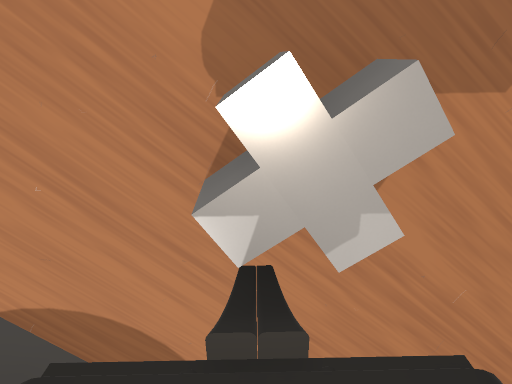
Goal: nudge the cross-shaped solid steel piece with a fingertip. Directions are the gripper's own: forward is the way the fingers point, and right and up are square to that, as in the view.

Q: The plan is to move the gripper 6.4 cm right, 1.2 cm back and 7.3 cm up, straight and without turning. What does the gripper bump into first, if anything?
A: The cross-shaped solid steel piece

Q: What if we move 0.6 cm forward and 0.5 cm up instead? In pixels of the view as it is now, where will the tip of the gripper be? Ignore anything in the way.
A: (255, 251)

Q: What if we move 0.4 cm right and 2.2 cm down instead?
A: (266, 311)

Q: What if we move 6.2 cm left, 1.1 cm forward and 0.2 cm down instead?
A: (116, 262)

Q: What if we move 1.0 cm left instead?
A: (232, 270)

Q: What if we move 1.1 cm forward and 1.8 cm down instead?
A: (255, 287)

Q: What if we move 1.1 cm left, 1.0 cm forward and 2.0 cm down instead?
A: (232, 294)
